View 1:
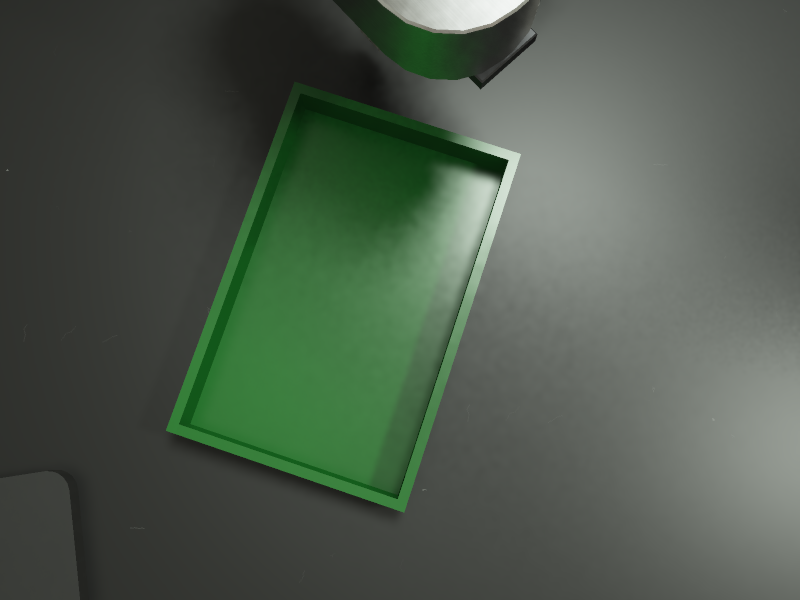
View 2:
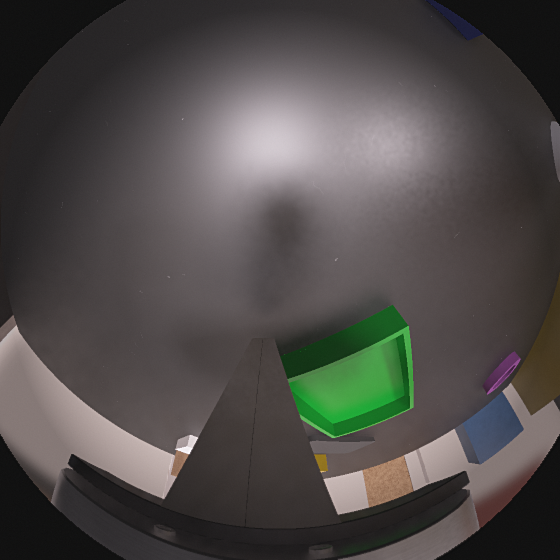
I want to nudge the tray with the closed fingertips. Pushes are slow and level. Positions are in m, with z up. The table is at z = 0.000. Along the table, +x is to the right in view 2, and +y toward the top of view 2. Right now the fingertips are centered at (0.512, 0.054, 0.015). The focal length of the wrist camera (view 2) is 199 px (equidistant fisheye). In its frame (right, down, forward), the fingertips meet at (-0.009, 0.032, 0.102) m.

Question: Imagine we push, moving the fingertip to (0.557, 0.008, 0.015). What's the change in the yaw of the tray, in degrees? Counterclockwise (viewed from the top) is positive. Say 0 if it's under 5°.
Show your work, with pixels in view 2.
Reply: The push goes from (263, 340) to (330, 384).
In view 2, it goes mostly right.
The center of mass is at (355, 392). Projected to the push's height, it's at (357, 400).
The push's line passes through the center of mass.
Pushing right, through the center of mass, slides it with almost no turn.
Answer: 0

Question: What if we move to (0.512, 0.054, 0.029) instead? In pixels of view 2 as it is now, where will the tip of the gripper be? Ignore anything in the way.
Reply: (261, 361)

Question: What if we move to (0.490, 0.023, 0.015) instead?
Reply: (231, 372)
